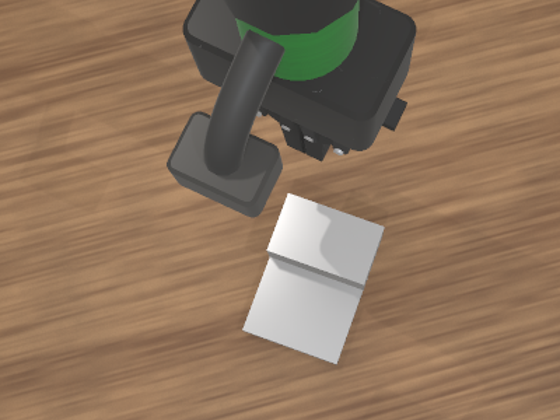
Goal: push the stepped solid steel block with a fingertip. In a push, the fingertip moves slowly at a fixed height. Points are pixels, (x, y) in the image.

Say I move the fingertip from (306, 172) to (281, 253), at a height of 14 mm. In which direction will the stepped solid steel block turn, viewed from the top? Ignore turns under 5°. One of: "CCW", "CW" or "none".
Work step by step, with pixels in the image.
In the image, it goes mostly down.
The center of mass is at (319, 262).
The push's line passes left of the center of mass.
Pushing down, left of the center of mass, turns it counterclockwise.
Answer: CCW
